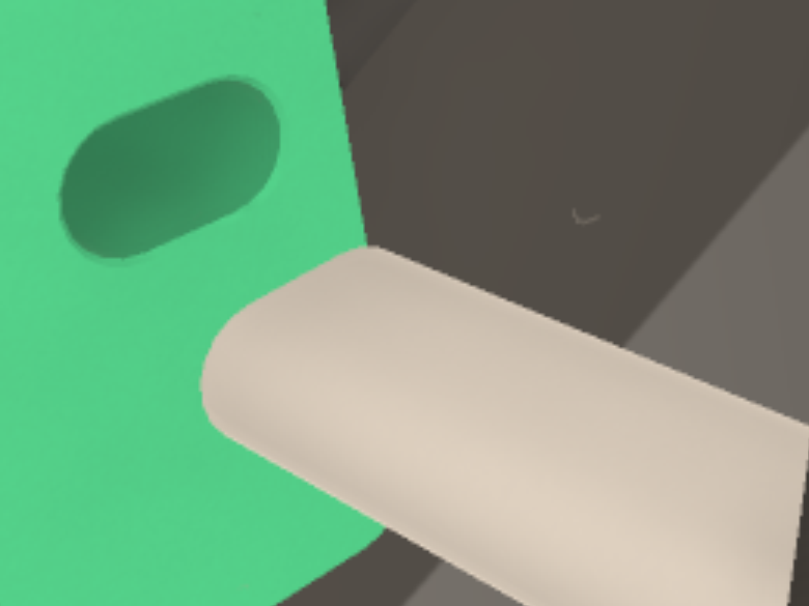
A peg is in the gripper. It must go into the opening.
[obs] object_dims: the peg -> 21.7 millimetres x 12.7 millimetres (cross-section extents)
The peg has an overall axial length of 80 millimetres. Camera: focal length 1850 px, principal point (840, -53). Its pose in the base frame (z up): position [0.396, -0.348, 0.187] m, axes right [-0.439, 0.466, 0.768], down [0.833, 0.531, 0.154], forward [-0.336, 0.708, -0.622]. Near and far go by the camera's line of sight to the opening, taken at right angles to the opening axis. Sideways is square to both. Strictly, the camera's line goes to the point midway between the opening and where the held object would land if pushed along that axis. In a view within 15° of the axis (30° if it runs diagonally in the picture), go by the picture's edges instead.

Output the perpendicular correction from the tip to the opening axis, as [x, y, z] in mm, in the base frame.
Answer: [-8.2, -7.1, 0.0]
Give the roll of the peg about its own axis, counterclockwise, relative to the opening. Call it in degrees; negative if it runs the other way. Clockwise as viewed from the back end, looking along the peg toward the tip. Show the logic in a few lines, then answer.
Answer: Across its tip, its midline runs from (204, 403) to (410, 284)
Matched to the opening, that would run from (203, 398) to (410, 289)
So it's rolled about 3° counterclockwise
Answer: 3
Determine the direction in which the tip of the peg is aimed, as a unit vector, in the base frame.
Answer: [0.00, 0.00, -1.00]
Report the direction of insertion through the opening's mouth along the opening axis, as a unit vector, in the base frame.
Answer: [0.00, 0.00, -1.00]
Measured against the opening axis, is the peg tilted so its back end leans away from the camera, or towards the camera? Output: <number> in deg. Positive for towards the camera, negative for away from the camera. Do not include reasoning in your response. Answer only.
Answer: 0
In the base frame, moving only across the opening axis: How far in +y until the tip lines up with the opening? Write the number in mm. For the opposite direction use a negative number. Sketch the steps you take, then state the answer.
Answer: Move down in the image ≈ -8.8 mm, along [1.00, 0.09, 0.00]
Move away from the camera ≈ -6.3 mm, along [-0.09, 1.00, 0.00]
y: -8.8 × 0.09 + -6.3 × 1.0 = -7.1 mm
Answer: -7.1
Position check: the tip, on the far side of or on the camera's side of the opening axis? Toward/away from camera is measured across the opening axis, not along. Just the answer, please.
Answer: Far side
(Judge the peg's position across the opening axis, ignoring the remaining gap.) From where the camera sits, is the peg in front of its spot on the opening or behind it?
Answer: behind
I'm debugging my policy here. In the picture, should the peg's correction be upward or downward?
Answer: Upward
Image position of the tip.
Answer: (312, 341)
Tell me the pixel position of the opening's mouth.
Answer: (179, 169)
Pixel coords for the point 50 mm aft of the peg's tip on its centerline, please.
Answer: (733, 545)
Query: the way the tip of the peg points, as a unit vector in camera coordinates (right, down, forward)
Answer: [-0.77, -0.15, 0.62]
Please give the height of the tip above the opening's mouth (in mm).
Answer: 20.2 mm
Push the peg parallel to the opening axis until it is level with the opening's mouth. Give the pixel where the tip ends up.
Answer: (184, 279)
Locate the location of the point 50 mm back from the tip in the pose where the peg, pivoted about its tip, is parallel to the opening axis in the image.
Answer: (733, 545)
